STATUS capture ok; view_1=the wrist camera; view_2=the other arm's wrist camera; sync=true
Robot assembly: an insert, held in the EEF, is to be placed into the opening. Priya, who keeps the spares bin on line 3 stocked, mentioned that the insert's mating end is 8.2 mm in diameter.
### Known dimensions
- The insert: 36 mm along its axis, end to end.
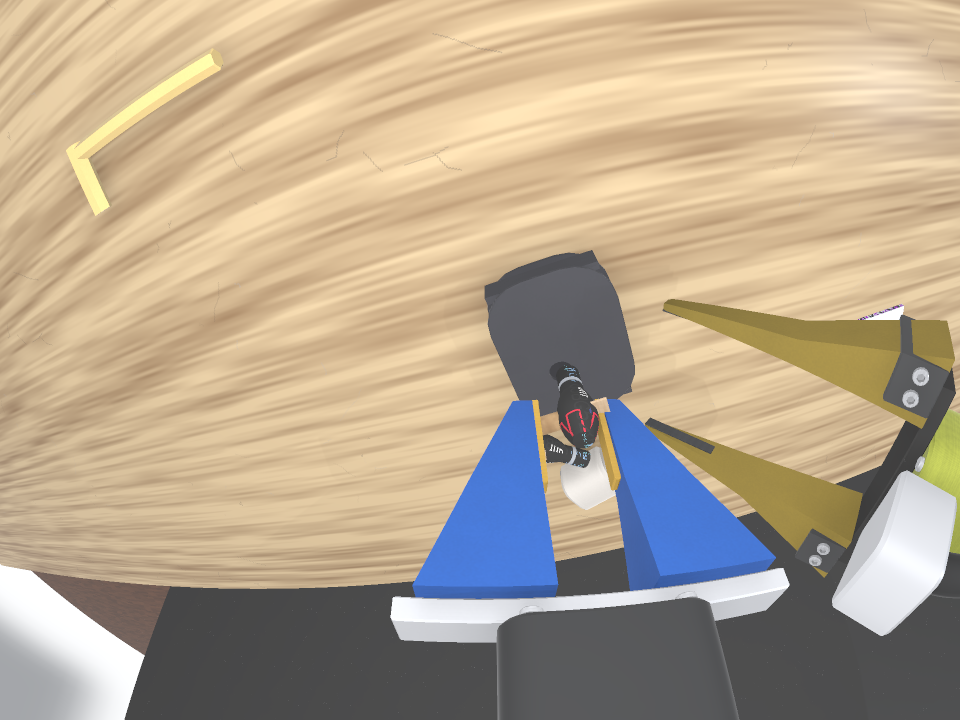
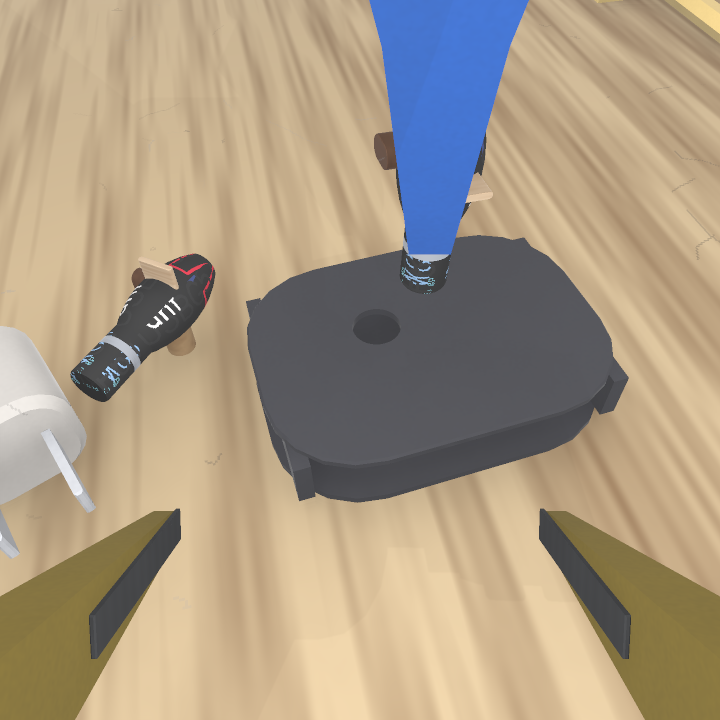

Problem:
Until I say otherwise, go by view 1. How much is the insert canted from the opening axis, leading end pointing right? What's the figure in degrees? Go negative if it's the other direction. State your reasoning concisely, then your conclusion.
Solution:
Leading end at (567, 374)
30 mm back along its center line: (580, 428)
If it were straight, that would be at (580, 432)
The difference has a component of 1.4 px right
At about 3.24 px/mm, that's 1.4 / 3.24 = 0.4 mm
Its rear end leans asin(0.4 / 30) = 1° that way, so its leading end points left
Final answer: -1

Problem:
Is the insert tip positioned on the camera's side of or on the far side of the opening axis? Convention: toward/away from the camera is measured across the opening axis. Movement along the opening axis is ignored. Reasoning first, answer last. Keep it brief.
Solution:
View 1: leading end at (567, 374), opening at (561, 371)
View 2: leading end at (422, 278), opening at (376, 326)
Let g be the gap along the axis, d the offset away from view 1's camera, and s the offset to the right in view 1
s ≈ 2.1 mm
In view 1 it looks 1.4 mm out along the axis: 0.61 g + 0.79 d - 0.01 s = 1.4
In view 2 it looks 8.3 mm out along the axis: 0.68 g - 0.15 d - 0.71 s = 8.3
Solving: g = 12.6 mm, d = -8.0 mm
Final answer: Camera's side

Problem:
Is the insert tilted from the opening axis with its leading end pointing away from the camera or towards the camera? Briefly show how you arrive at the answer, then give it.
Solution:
Leading end at (567, 374)
30 mm back along its center line: (580, 428)
If it were straight, that would be at (580, 432)
The difference has a component of 3.9 px towards the camera
At about 2.28 px/mm, that's 3.9 / 2.28 = 1.7 mm
Its rear end leans asin(1.7 / 30) = 3° that way, so its leading end points away from the camera
Final answer: Away
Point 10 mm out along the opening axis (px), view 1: (564, 387)
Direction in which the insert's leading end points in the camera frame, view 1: [0.00, -0.52, 0.85]
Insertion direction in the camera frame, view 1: [0.00, -0.57, 0.82]
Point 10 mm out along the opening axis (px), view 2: (376, 288)
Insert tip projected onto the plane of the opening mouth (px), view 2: (419, 327)
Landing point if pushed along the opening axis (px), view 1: (562, 353)
